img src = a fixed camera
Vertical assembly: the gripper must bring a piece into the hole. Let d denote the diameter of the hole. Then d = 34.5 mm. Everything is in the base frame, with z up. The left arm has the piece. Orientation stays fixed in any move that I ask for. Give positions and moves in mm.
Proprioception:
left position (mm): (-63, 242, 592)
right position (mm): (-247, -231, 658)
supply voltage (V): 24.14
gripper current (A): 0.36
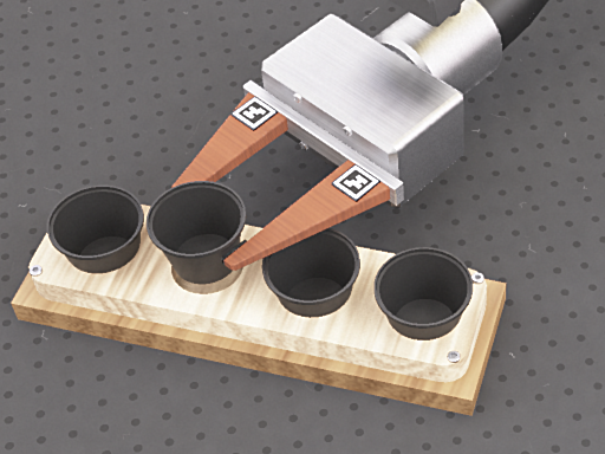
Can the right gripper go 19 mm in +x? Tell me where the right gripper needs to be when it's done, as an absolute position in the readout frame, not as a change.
(-228, -231, 658)
